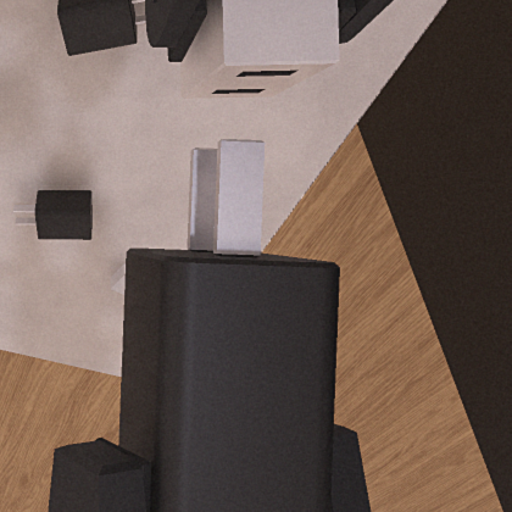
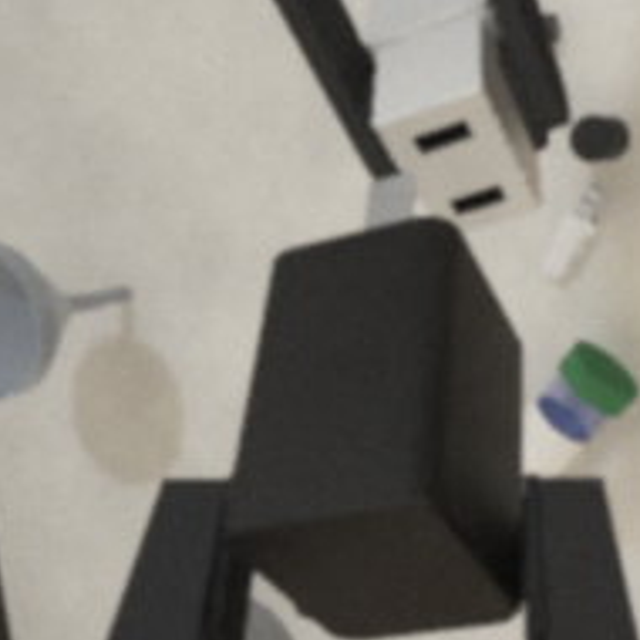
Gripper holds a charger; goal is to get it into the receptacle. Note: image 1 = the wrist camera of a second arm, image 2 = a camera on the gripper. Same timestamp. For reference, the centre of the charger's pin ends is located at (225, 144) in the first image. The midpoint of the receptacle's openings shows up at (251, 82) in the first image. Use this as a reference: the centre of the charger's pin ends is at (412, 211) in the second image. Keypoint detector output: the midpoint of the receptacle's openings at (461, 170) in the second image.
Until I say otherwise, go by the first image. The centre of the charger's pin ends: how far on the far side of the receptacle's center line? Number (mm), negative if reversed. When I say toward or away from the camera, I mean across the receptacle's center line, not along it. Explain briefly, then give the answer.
The first image: leading end at (225, 144), receptacle at (251, 82)
The second image: leading end at (412, 211), receptacle at (461, 170)
Let g be the gap along the axis, d the offset away from the first image's camera, and s the offset to the right in the first image
s ≈ -4.1 mm
In the first image it looks 8.9 mm out along the axis: 0.98 g + 0.2 d = 8.9
In the second image it looks -6.7 mm across the axis (right is positive): 0.67 d + 0.75 s = -6.7
Solving: g = 10.2 mm, d = -5.4 mm
Answer: -5.4
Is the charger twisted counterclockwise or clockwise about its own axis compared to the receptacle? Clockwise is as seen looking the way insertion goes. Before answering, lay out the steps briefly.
Across its leading end, its midline runs from (205, 143) to (245, 145)
Matched to the receptacle, that would run from (204, 143) to (246, 145)
So it's rolled about 2° clockwise
Answer: clockwise
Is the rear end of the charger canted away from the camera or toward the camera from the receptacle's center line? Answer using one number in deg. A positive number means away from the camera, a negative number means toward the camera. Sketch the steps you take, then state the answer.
If it were straight, the charger would be seen about 83° from end-on
It's seen about 84° from end-on
Its rear end leans 84 - 83 = 1° away from the camera, so its leading end points toward the camera
Answer: 1
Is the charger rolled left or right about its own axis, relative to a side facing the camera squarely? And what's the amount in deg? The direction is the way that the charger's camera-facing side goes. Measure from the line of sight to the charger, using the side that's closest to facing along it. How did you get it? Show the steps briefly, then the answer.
Across its leading end, its midline runs from (205, 143) to (245, 145)
Square to the camera, that would run from (204, 144) to (247, 144)
So it's rolled about 19° right
Answer: 19° right
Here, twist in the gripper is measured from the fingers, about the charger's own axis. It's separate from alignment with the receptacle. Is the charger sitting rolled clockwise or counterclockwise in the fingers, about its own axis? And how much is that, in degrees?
21° counterclockwise
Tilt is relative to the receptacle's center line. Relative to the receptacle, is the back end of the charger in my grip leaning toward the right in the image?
No
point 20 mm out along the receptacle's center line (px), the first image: (254, 208)
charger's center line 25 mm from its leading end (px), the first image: (219, 307)
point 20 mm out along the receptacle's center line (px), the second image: (461, 269)
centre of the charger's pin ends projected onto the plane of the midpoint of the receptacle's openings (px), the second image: (414, 162)
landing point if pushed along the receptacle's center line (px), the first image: (223, 78)
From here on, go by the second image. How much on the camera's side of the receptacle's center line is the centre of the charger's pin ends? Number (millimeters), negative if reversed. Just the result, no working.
1.2
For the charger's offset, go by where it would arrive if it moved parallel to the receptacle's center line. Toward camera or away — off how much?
1.2 mm toward the camera.
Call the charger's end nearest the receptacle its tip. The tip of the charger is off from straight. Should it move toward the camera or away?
away
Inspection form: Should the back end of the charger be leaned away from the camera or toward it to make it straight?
The back end should be leaned 3° toward the camera.
